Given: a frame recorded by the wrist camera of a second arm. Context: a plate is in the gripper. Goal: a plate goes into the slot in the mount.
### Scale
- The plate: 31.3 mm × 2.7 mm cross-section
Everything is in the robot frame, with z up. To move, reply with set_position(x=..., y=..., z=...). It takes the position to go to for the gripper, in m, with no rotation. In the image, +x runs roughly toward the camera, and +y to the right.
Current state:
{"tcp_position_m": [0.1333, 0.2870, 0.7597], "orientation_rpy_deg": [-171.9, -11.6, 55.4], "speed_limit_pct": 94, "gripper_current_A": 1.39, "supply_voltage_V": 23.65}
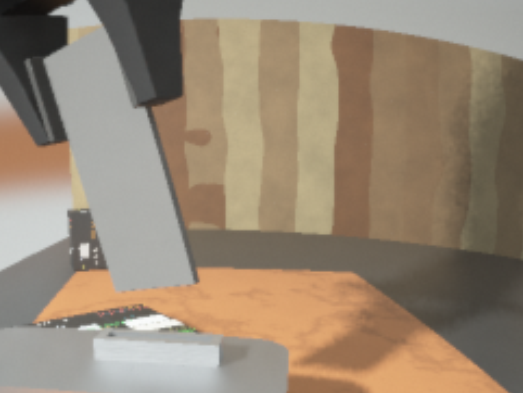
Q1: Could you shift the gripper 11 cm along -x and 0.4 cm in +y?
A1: set_position(x=0.0233, y=0.2910, z=0.7597)
